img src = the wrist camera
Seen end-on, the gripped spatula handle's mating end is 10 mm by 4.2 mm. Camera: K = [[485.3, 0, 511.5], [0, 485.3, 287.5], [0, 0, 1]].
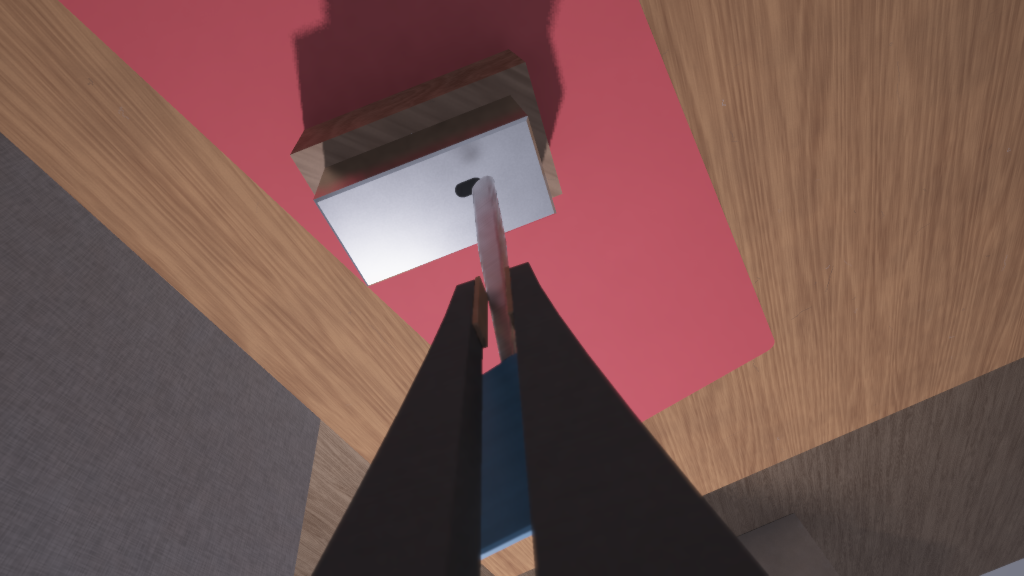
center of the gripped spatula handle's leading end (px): [482, 181]
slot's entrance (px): [469, 187]
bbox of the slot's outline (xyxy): [454, 177, 483, 197]
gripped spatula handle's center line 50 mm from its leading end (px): [492, 248]
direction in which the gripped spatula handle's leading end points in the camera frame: [-0.11, -0.60, 0.80]
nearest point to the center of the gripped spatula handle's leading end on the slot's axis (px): [473, 201]
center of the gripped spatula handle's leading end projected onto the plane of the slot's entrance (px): [477, 168]
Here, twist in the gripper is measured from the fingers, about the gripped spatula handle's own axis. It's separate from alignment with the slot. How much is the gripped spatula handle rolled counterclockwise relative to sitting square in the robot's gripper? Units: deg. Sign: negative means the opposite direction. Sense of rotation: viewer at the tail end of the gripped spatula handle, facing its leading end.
20
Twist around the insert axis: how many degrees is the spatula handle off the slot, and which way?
20°, counterclockwise
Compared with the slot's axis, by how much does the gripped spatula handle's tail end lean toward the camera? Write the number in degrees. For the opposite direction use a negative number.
-2
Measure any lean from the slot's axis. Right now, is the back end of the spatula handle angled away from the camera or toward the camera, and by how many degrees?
Away from the camera, 2 degrees
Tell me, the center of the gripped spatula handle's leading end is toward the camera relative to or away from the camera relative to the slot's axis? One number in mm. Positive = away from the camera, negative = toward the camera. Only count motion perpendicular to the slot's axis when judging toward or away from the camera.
-6.7
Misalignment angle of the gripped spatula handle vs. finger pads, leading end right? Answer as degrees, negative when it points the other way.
0
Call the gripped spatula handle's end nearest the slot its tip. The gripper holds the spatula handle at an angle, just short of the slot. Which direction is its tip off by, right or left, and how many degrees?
Right, 5 degrees
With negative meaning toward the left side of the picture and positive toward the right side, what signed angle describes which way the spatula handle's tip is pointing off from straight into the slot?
+5°
